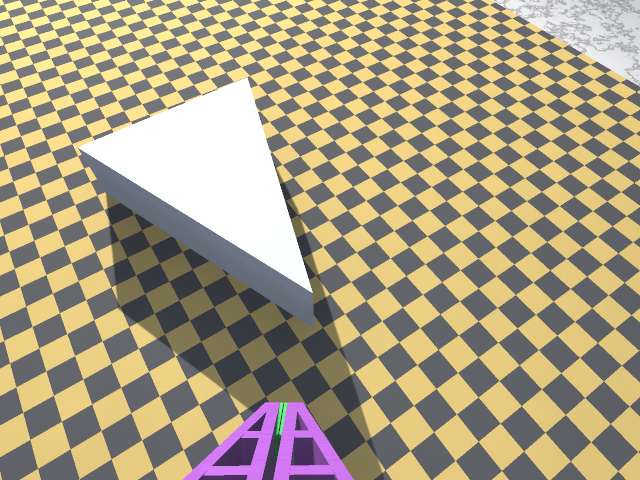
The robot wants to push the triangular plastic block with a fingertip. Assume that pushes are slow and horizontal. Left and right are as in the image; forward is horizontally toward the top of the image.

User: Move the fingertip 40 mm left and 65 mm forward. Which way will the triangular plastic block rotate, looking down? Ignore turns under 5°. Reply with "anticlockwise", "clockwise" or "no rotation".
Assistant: no rotation
